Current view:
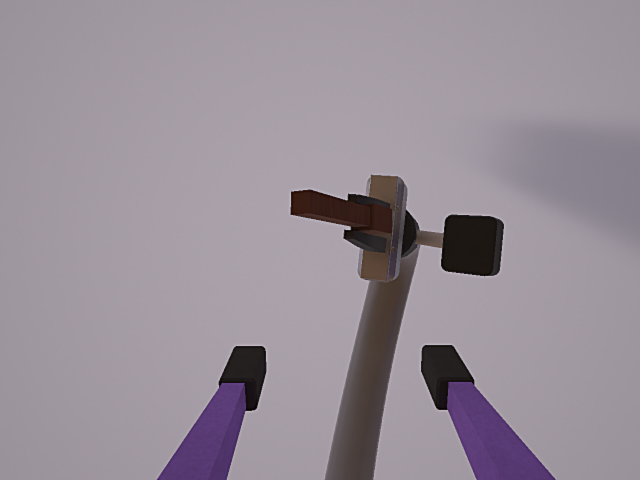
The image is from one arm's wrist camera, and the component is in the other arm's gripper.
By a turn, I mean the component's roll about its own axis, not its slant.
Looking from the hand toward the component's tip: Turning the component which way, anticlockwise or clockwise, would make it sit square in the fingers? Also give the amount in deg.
Anticlockwise, 6 degrees
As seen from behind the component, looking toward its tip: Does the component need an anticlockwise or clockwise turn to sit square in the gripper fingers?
Anticlockwise
